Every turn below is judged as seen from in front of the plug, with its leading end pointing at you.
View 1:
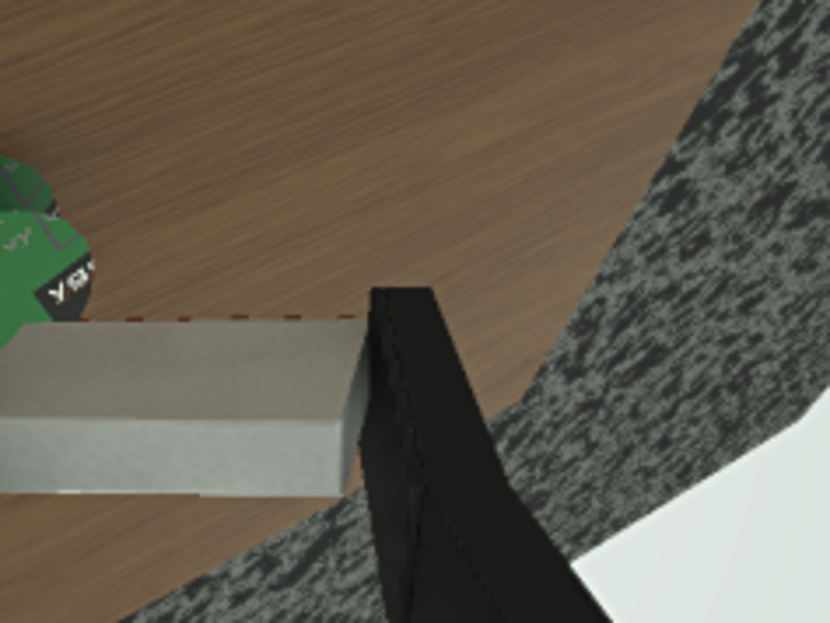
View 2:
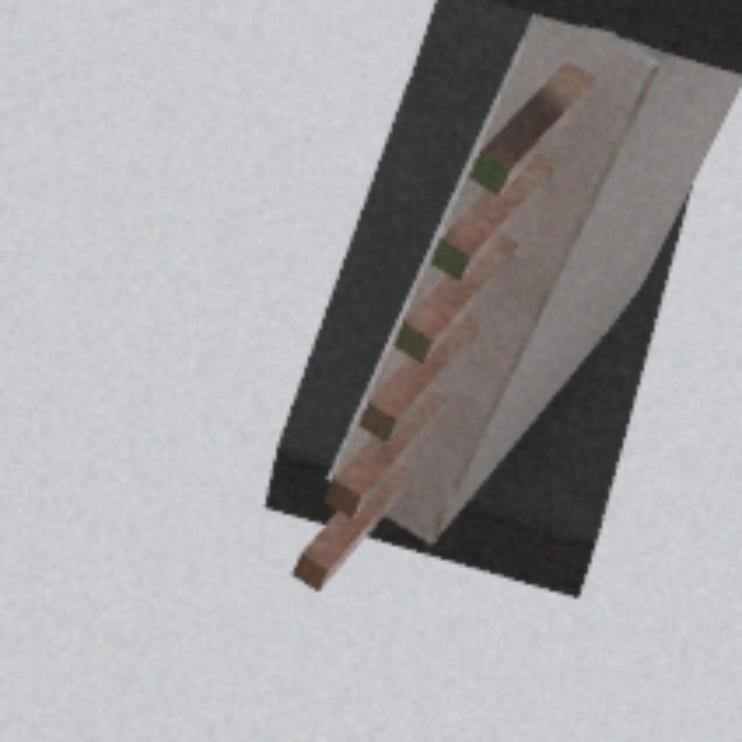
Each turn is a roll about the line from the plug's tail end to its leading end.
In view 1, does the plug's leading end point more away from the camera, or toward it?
away

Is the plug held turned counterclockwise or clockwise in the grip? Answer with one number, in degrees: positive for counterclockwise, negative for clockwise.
-4

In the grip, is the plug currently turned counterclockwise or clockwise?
clockwise
